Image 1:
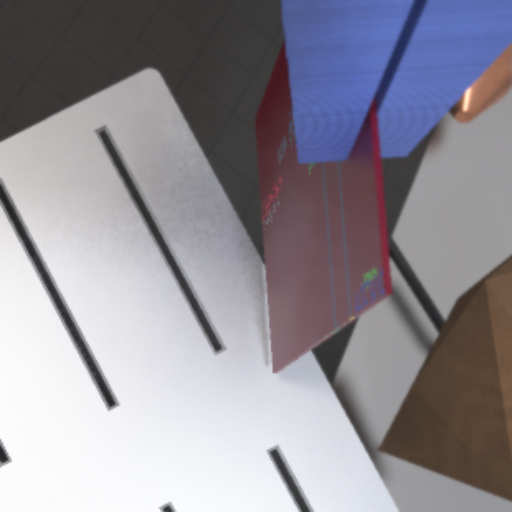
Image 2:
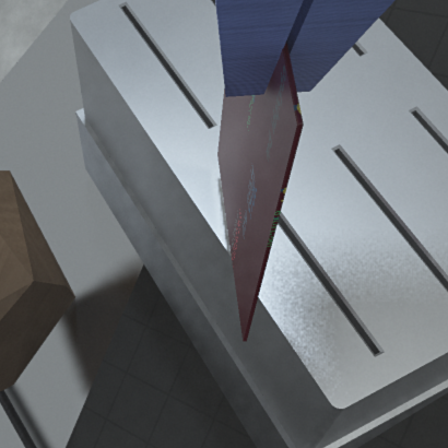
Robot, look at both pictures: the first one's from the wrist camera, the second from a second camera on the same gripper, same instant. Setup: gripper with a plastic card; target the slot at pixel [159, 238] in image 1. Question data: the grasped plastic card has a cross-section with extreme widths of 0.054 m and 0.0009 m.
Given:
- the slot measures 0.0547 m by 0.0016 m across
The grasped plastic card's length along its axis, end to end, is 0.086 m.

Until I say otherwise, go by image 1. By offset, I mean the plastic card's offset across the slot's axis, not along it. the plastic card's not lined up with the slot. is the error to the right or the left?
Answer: to the right
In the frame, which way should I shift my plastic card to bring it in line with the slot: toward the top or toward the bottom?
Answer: top
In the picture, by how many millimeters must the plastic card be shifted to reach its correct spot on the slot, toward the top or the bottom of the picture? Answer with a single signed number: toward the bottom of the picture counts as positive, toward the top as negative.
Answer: -3.2 mm
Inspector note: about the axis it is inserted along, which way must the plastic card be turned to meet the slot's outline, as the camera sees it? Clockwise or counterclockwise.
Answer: counterclockwise
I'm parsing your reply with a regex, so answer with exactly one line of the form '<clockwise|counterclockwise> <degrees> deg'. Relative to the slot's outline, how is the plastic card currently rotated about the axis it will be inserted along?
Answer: clockwise 24 deg
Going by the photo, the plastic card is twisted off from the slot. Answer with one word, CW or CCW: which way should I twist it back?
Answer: CCW
